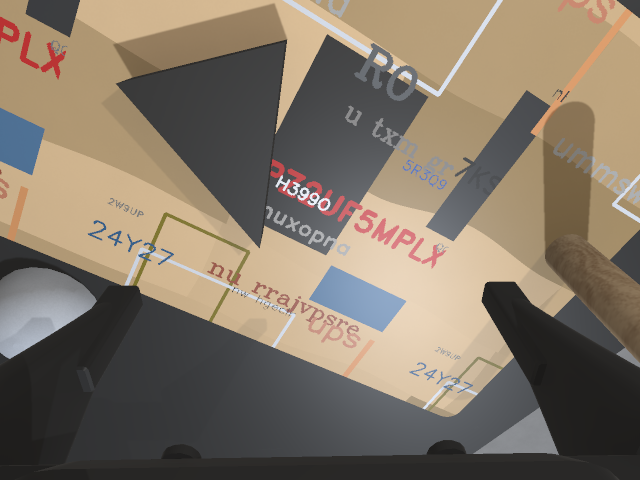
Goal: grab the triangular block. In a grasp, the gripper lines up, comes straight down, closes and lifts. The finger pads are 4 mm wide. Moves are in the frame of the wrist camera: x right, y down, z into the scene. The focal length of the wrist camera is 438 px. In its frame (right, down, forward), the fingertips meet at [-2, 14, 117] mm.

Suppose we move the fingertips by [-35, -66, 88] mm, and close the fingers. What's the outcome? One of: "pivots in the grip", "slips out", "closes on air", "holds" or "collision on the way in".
holds
